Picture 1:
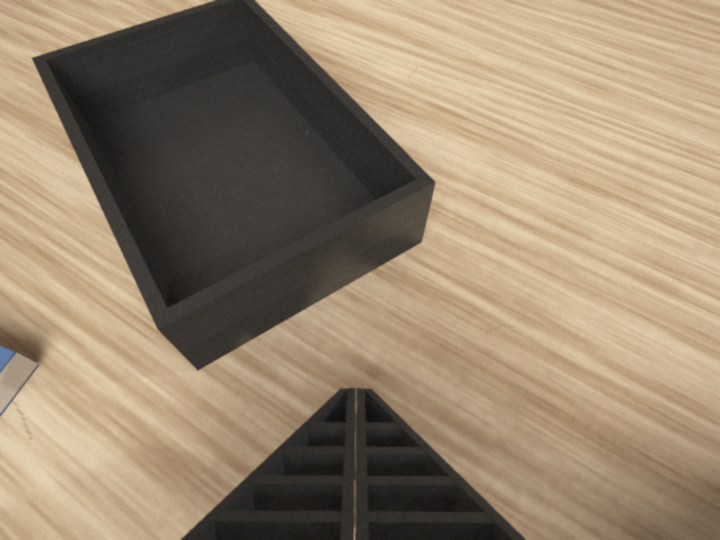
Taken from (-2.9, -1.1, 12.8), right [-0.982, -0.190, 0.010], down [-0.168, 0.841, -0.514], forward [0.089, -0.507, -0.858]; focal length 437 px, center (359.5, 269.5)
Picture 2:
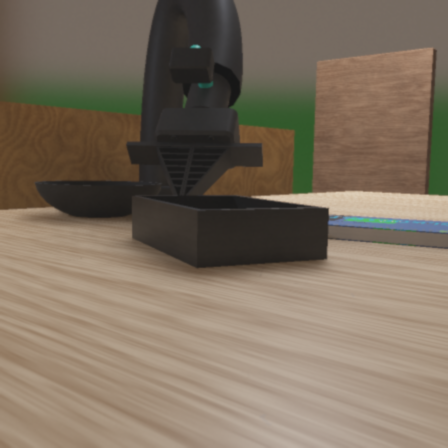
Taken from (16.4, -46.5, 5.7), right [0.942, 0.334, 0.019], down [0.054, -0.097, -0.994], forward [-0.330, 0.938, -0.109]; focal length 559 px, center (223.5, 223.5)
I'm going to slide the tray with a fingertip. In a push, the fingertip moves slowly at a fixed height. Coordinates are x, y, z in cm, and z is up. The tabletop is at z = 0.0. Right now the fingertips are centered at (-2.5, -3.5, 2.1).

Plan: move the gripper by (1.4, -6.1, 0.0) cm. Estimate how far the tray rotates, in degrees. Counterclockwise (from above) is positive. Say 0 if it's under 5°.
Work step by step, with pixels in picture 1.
The push goes from (355, 413) to (348, 207).
In picture 1, it goes mostly up.
The center of mass is at (228, 159). Projected to the push's height, it's at (221, 137).
The push's line passes right of the center of mass.
Pushing up, right of the center of mass, turns it counterclockwise.
Answer: 10

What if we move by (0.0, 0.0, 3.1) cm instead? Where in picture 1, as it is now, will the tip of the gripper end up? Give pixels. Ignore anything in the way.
(356, 371)
